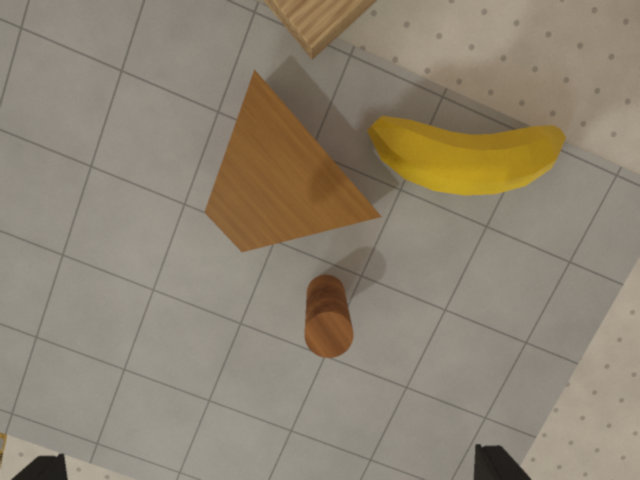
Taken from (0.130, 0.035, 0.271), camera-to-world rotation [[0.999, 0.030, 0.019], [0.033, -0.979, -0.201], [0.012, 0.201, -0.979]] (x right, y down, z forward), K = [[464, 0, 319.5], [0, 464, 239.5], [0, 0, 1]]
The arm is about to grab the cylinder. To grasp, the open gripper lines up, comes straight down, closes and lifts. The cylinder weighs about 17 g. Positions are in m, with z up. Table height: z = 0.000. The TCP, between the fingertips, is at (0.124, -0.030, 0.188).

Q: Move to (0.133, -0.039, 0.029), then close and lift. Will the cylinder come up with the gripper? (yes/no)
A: no
